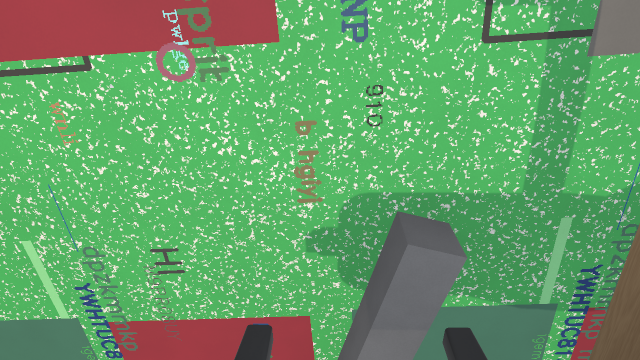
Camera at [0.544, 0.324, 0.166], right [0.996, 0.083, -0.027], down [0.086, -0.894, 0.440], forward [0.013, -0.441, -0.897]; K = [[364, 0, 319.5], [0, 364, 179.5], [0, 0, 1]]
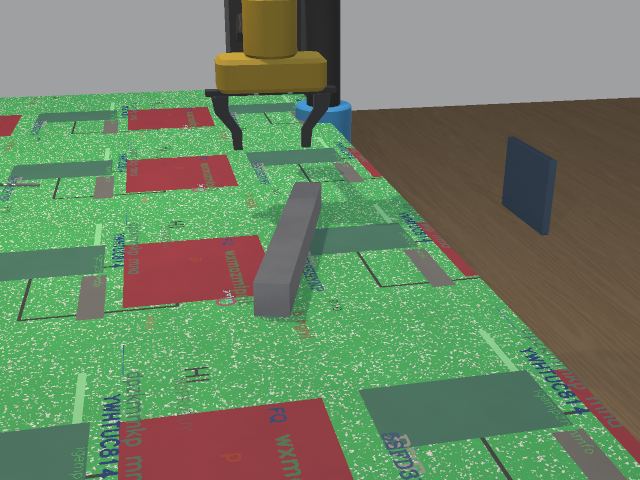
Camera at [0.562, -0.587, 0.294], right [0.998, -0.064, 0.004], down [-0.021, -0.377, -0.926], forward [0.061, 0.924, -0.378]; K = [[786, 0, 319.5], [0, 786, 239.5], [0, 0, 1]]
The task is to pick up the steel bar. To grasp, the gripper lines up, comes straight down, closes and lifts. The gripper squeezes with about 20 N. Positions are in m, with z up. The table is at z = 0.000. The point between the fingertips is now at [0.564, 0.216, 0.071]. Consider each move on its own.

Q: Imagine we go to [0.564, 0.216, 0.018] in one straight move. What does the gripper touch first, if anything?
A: The steel bar

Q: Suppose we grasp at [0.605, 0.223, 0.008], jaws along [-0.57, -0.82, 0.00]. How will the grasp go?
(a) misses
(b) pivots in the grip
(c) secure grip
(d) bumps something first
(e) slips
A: d
